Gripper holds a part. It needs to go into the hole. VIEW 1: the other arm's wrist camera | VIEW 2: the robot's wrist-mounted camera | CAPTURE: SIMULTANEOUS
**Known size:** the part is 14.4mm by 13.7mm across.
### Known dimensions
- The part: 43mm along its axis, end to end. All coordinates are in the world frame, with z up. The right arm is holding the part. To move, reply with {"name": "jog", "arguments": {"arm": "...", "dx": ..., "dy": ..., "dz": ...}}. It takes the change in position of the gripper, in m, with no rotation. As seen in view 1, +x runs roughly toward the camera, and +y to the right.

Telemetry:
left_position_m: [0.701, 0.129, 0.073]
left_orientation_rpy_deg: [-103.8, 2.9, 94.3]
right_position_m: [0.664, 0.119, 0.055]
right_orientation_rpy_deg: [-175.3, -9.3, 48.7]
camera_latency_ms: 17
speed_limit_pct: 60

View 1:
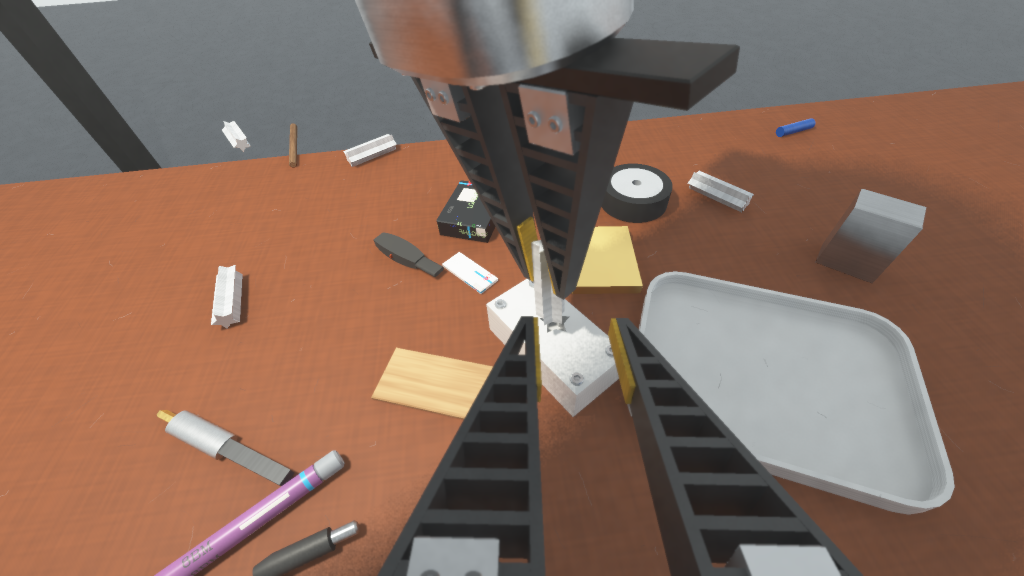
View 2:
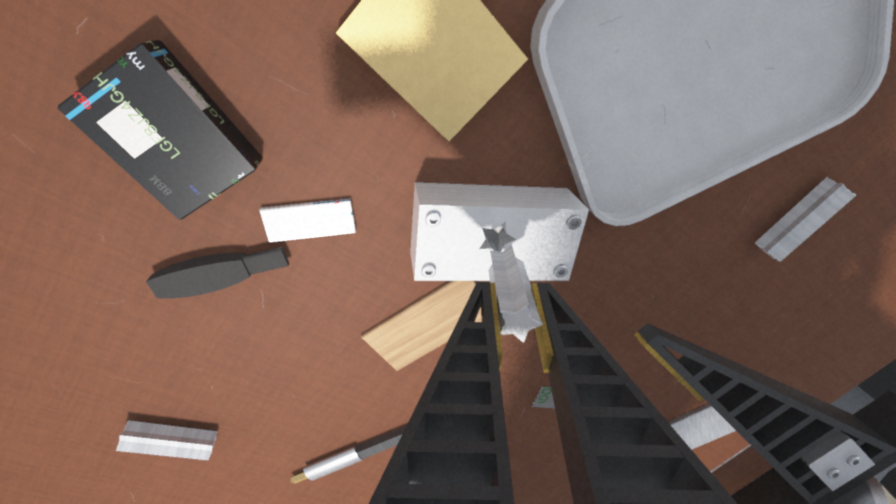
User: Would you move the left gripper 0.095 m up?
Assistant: {"name": "jog", "arguments": {"arm": "left", "dx": 0.000, "dy": 0.000, "dz": 0.095}}
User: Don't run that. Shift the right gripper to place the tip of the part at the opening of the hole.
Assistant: {"name": "jog", "arguments": {"arm": "right", "dx": -0.004, "dy": 0.002, "dz": -0.010}}
